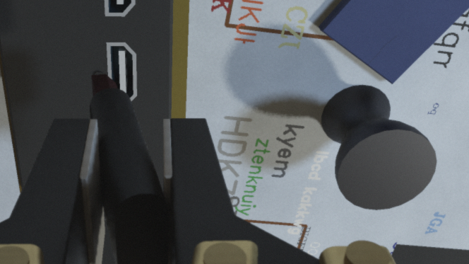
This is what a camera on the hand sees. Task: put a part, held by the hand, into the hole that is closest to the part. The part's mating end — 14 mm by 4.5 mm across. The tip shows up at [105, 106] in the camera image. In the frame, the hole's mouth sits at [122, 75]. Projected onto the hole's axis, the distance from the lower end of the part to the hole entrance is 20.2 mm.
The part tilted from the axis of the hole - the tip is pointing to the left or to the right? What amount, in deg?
Left, 11°
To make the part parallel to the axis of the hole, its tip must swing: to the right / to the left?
Right
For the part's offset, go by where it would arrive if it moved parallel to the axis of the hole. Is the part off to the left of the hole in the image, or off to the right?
It's off to the left.
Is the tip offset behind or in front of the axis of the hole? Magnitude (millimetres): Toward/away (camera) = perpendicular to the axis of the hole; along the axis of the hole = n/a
In front, 3.1 mm
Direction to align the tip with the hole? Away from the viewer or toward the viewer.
Away
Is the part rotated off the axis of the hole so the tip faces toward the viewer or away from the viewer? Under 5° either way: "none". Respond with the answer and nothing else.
none
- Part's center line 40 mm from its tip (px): [142, 242]
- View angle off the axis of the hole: 27°
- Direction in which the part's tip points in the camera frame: [-0.25, -0.51, 0.82]
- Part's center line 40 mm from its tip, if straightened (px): [83, 252]
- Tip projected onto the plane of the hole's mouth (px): [111, 61]
